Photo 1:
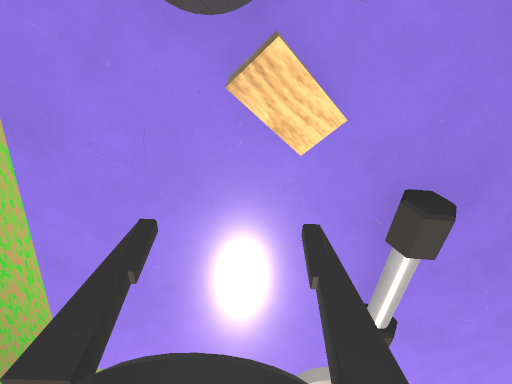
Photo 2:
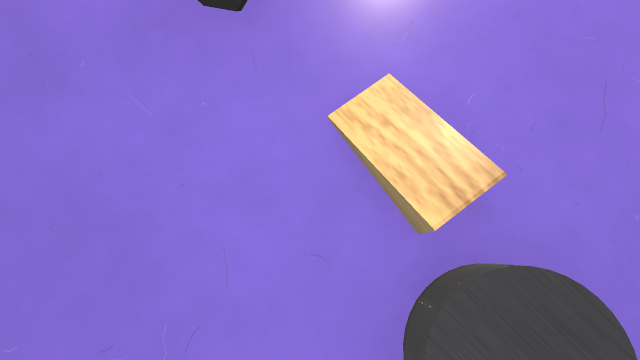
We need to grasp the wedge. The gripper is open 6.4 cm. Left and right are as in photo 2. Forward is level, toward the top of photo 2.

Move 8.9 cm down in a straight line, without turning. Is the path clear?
Yes
